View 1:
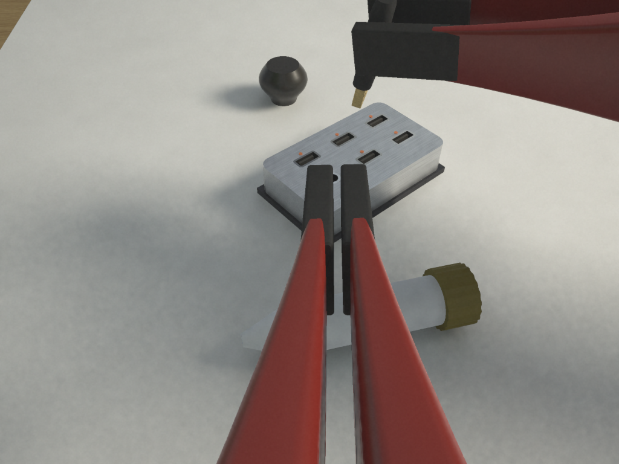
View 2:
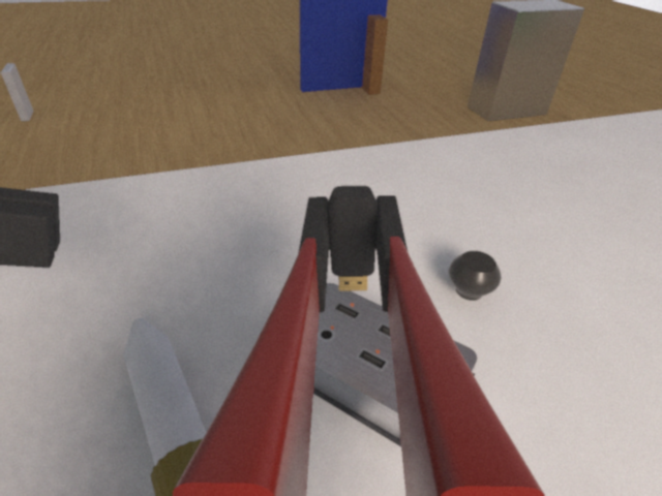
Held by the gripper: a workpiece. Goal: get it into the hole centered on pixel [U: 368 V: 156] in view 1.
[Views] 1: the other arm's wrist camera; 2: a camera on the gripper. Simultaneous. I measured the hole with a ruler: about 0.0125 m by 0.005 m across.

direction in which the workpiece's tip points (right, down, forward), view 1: [-0.14, 0.59, 0.80]
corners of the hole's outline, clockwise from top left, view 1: (357, 159), (373, 149), (380, 154), (363, 164)

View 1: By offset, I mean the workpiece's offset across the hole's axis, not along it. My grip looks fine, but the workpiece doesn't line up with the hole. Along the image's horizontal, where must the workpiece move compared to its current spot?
To the right of it.

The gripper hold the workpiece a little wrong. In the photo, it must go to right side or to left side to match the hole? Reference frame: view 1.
Right side

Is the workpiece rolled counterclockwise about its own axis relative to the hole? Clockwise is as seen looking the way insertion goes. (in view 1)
yes
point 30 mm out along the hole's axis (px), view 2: (378, 316)

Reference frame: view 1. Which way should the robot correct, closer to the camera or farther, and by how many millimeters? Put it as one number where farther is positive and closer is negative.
+11 mm

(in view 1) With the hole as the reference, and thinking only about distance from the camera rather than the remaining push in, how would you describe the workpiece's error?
Closer to the camera than the target
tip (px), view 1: (359, 99)
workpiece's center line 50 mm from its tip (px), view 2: (352, 199)
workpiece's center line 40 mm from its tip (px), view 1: (379, 24)

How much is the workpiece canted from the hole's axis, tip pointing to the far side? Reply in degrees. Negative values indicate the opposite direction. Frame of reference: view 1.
+6

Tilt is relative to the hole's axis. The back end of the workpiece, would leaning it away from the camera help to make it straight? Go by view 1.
Yes

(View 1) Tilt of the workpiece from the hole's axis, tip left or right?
left
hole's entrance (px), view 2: (372, 359)
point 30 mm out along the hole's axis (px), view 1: (374, 109)
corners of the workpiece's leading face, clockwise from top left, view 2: (339, 282), (367, 282), (367, 291), (339, 291)
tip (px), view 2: (353, 286)
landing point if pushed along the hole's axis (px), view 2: (347, 349)
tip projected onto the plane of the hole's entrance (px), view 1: (353, 168)
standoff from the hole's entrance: 42 mm
